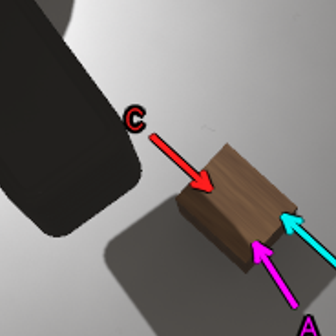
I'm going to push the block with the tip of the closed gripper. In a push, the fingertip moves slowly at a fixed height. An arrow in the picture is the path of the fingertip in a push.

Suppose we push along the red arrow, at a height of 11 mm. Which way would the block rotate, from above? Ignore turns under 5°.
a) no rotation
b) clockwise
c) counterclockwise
a
